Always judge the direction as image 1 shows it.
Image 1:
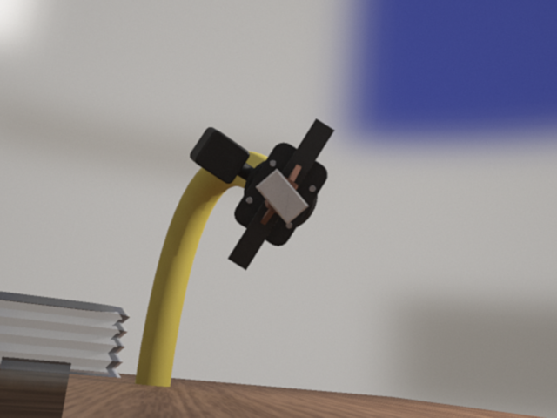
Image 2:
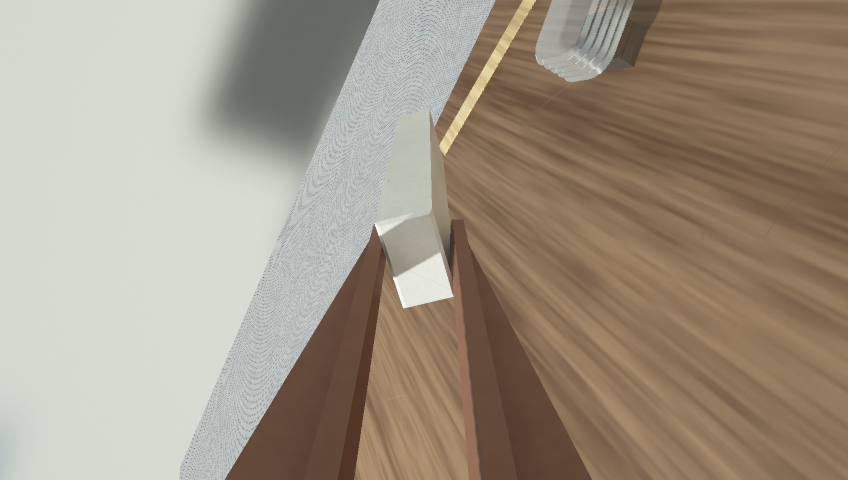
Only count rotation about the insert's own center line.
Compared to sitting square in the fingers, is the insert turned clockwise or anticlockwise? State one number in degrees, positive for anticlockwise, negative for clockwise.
-17
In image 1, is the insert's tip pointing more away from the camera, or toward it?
toward
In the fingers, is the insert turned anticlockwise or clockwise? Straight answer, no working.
clockwise
